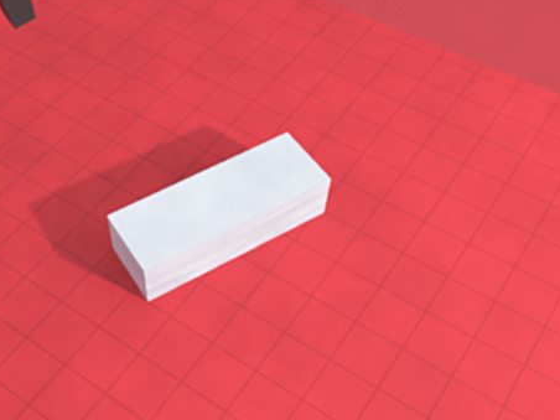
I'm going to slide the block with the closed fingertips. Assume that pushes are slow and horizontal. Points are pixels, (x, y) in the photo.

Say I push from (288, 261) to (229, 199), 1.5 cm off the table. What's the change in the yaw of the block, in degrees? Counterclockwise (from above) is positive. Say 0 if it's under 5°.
19
